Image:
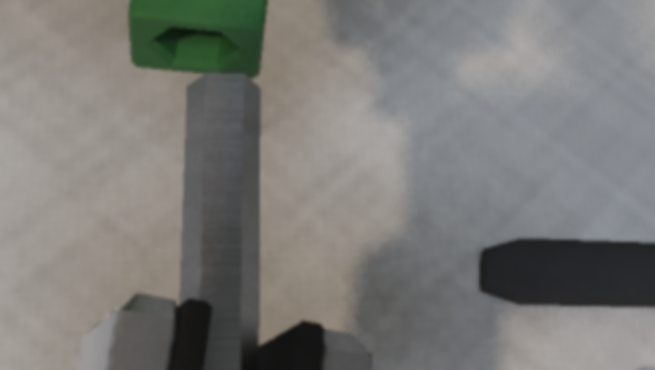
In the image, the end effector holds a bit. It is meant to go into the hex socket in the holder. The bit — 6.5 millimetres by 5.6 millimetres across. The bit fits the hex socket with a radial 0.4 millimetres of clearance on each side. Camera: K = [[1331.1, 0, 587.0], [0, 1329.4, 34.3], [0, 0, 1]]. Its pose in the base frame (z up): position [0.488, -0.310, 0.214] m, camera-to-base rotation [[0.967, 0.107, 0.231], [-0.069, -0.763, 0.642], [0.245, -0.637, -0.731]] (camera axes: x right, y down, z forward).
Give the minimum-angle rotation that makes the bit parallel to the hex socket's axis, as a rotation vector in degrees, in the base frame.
[0, 1, -5]

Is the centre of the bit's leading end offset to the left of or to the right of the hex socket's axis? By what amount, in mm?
Right, 2.8 mm

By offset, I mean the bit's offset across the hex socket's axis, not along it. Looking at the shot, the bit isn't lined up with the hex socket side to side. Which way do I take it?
Left

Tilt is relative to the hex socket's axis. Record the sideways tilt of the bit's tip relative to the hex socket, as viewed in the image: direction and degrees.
Left, 5°

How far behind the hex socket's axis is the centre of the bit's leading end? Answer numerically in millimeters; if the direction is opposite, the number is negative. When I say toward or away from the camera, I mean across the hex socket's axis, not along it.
2.8

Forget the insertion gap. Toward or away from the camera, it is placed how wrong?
Too far away from the camera

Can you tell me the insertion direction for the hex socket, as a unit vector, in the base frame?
[0.00, 0.98, 0.20]

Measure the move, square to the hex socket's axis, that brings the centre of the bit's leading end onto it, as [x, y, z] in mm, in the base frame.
[-2.7, -0.6, 2.8]

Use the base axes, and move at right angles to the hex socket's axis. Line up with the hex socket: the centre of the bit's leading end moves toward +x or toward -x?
-x

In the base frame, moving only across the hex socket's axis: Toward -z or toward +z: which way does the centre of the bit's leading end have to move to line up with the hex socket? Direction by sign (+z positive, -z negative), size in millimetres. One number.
2.8

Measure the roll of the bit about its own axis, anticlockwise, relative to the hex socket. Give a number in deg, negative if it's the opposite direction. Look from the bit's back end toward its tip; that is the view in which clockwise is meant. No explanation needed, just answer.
0

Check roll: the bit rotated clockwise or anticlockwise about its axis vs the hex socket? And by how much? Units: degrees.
0°

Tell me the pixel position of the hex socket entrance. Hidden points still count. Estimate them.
(195,49)

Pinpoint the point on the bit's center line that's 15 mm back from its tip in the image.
(220,239)

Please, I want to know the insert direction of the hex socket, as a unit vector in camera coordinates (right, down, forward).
[-0.02, -0.87, 0.49]

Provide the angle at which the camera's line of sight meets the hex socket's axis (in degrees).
62°

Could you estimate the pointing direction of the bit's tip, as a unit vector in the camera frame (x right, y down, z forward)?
[-0.11, -0.88, 0.46]

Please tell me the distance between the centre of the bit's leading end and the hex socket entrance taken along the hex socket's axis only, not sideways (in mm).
1.7 mm

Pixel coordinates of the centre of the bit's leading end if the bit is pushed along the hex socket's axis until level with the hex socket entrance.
(226,67)

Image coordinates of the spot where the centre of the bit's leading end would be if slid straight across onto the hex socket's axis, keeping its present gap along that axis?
(193,65)

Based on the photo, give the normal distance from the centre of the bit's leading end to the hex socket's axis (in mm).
4.0 mm
